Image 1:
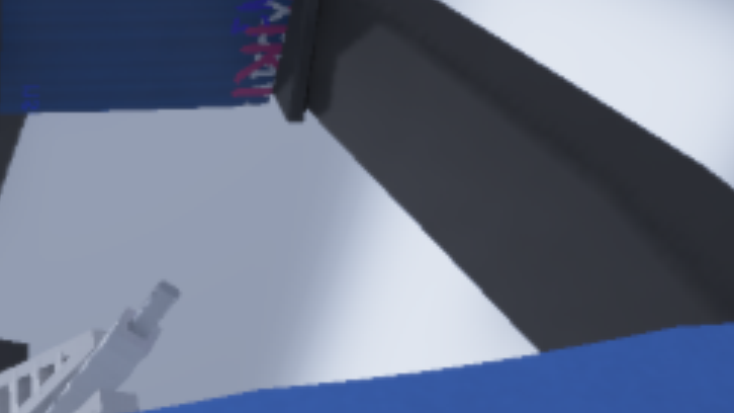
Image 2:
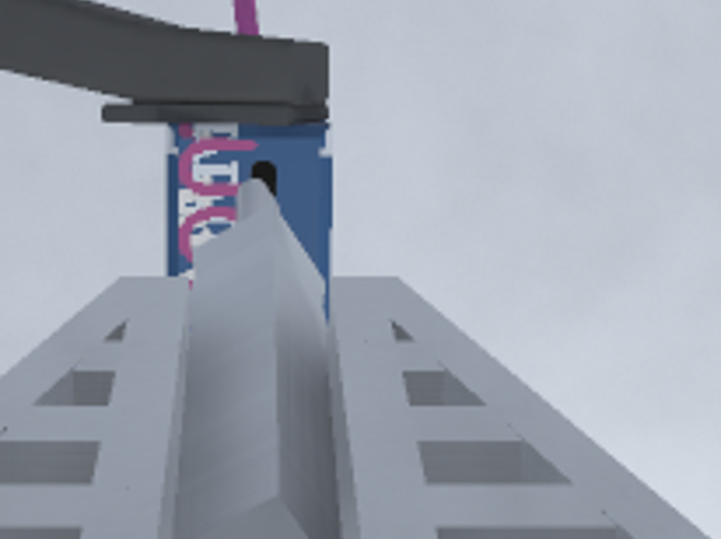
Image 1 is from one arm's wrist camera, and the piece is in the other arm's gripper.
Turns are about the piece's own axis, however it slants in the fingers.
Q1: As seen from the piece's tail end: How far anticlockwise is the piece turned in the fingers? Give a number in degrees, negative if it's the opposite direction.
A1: 31.2
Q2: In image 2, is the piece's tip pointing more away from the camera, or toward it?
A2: Away
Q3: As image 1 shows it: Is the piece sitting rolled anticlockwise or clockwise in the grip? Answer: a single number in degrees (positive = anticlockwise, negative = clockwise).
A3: -31.2
